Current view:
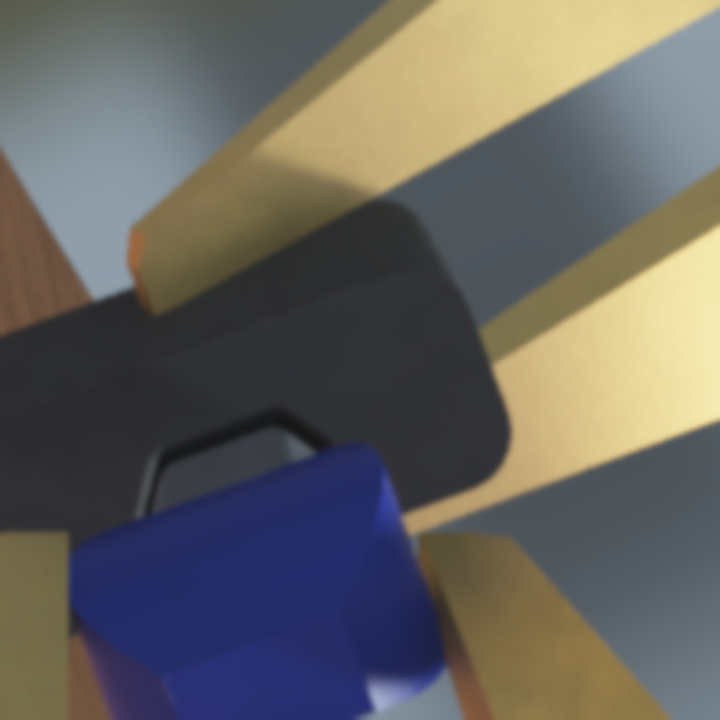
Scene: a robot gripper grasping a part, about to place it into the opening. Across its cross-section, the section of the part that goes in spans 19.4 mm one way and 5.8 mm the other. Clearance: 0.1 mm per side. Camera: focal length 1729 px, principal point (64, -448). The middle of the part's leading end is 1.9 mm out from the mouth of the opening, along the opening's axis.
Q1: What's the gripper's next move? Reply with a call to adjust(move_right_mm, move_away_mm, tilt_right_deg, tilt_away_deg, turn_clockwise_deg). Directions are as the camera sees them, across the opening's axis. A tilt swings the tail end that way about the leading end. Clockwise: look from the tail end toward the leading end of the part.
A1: adjust(0.0, 0.0, 0, 0, 0)
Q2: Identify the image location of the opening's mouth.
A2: (228, 461)
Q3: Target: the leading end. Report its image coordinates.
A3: (230, 471)
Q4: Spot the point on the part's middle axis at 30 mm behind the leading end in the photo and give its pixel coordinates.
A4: (264, 664)
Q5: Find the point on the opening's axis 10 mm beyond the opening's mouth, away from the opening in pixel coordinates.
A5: (238, 516)
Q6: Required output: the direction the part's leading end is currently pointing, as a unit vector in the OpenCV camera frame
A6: [0.00, 0.00, 1.00]
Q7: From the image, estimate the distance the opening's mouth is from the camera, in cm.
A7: 19.7 cm
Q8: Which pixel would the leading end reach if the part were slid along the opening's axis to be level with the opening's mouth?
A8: (228, 461)
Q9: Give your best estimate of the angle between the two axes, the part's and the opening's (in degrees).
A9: 0 degrees
